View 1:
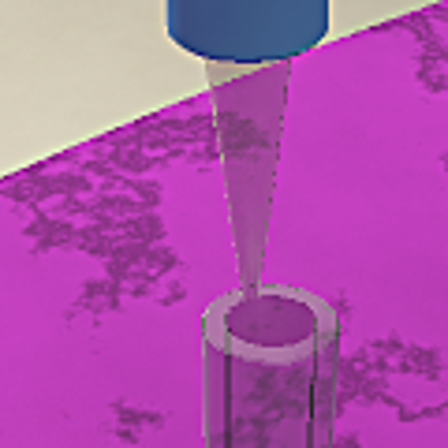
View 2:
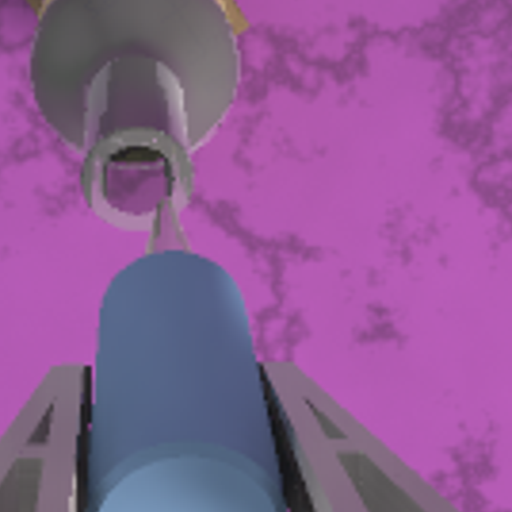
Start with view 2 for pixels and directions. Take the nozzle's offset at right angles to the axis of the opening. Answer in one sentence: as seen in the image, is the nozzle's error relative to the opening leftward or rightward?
Its error is rightward.
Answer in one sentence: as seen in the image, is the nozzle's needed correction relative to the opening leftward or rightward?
Its needed correction is leftward.
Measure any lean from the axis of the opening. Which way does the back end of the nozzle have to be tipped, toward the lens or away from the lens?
Away from the lens
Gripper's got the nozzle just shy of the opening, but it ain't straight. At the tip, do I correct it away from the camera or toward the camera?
Toward
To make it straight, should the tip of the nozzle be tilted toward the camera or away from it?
The tip should be tilted 3° toward the camera.
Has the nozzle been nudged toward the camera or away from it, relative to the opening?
Away from it
